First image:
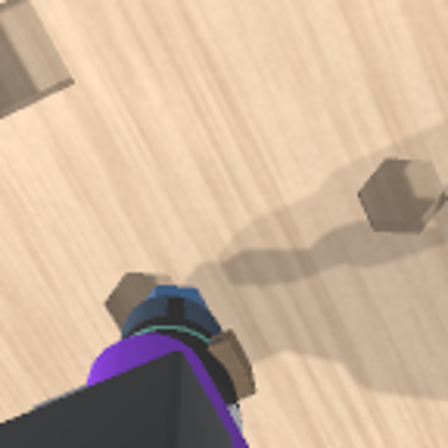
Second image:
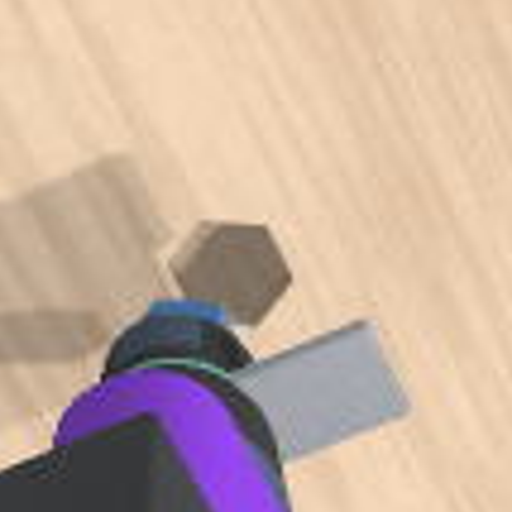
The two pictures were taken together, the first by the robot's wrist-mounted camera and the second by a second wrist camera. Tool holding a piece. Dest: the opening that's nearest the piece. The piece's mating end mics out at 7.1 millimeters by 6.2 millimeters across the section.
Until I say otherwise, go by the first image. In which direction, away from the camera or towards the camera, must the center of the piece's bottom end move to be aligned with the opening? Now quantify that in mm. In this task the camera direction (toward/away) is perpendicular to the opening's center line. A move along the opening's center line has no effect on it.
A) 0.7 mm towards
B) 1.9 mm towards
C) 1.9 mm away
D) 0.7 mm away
C

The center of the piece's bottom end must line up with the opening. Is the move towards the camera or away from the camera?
away

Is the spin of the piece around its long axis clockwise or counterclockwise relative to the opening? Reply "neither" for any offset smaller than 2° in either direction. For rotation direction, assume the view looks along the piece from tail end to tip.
neither
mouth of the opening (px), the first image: [146, 306]
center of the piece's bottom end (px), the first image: [174, 311]
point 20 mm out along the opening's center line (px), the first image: [141, 437]
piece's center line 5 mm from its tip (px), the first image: [174, 342]
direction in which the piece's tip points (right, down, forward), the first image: [0.00, -0.63, 0.78]
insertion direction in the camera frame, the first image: [0.01, -0.63, 0.78]
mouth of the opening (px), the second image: [227, 276]
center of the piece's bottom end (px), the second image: [183, 339]
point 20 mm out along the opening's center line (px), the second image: [235, 471]
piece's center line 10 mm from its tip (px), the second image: [183, 436]
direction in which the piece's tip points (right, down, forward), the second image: [0.01, -0.63, 0.78]
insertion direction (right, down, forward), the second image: [0.01, -0.63, 0.78]
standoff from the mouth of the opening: 3.9 mm
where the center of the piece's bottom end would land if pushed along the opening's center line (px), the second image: [182, 304]
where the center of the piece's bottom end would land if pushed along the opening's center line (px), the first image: [175, 288]
